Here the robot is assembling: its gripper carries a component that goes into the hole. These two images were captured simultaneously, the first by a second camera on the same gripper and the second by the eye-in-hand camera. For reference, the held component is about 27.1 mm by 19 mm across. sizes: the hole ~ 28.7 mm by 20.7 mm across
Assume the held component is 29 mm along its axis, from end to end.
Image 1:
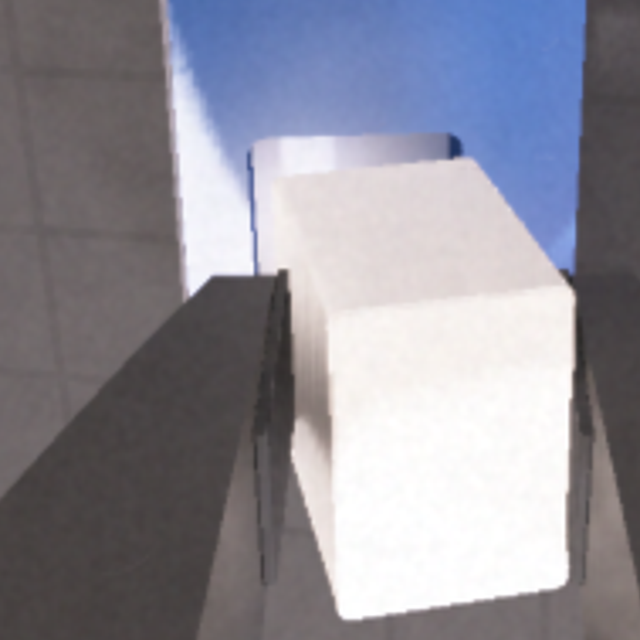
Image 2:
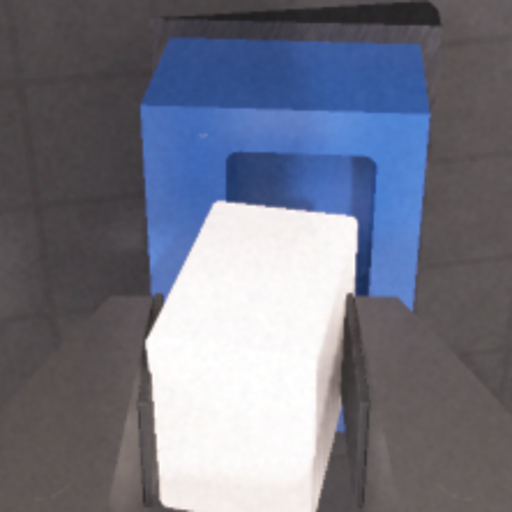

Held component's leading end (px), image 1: [379, 301]
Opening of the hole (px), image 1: [358, 268]
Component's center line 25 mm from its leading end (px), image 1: [443, 433]
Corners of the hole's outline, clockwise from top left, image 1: [246, 139], [463, 131], [460, 387], [260, 396]
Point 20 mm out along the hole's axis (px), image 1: [368, 377]
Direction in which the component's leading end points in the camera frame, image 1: [-0.23, -0.37, 0.90]
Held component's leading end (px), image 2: [284, 291]
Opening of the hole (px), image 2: [299, 244]
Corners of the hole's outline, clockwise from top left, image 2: [225, 151], [377, 156], [366, 331], [228, 324]
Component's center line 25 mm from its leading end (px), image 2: [240, 416]
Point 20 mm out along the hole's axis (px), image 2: [291, 324]
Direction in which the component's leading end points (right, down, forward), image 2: [0.23, -0.56, 0.80]
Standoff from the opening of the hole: 9.7 mm
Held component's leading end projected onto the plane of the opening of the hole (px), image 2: [288, 255]
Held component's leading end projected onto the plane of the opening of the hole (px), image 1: [373, 252]

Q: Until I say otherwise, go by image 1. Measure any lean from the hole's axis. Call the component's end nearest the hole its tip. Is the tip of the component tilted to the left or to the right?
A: The tip is tilted to the left.

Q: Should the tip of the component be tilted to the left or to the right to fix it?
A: The tip should be tilted to the right.

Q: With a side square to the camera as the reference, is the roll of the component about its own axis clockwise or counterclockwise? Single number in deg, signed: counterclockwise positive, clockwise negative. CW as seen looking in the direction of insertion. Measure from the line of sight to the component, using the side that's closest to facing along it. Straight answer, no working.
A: -22

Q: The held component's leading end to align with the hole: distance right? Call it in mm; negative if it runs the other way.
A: -1.6

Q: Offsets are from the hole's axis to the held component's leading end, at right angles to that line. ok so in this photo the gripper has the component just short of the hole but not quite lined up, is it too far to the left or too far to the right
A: too far to the right

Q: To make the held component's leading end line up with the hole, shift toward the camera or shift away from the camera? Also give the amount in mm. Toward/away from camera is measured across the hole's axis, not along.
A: Away, 1.6 mm

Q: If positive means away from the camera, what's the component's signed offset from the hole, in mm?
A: -1.6 mm

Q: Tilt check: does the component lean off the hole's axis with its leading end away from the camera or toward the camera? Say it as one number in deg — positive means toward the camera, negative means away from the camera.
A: -3

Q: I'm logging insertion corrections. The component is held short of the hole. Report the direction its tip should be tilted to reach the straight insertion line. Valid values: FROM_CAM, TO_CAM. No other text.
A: TO_CAM

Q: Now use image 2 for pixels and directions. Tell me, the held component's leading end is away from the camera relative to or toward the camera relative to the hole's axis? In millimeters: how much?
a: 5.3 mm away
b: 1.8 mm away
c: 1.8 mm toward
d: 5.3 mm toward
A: b

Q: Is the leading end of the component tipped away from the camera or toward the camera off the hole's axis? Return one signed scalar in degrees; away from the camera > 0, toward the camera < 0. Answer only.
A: -5

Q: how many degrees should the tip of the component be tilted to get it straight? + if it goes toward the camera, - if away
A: -5°
